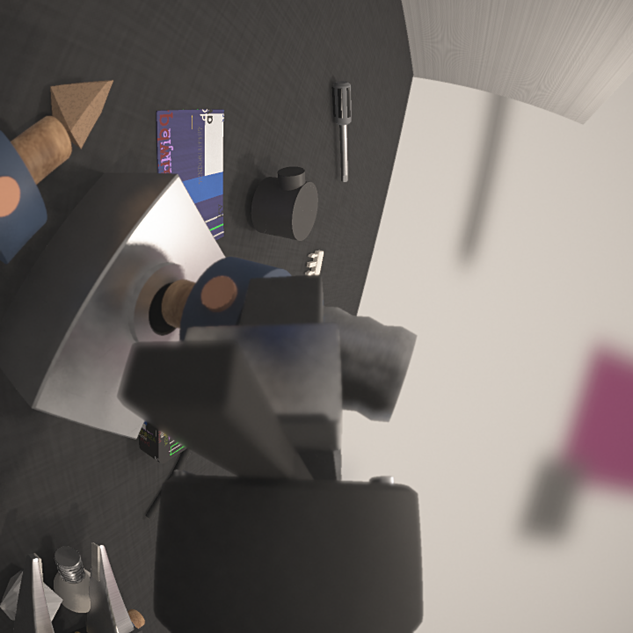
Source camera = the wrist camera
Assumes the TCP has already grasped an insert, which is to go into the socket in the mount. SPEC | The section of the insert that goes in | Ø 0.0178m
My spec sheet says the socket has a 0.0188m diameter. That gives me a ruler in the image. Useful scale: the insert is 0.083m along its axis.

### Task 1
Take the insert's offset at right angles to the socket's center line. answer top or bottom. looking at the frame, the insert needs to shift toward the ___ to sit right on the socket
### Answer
bottom
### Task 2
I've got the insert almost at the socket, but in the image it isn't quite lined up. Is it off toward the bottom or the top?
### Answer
top
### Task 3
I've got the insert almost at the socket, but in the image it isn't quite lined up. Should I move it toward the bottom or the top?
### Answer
bottom
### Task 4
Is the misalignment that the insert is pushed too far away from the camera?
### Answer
Yes
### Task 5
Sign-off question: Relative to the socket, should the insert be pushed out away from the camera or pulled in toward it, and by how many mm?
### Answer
In toward the camera, 1.6 mm
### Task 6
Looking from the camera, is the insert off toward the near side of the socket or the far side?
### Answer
Far side
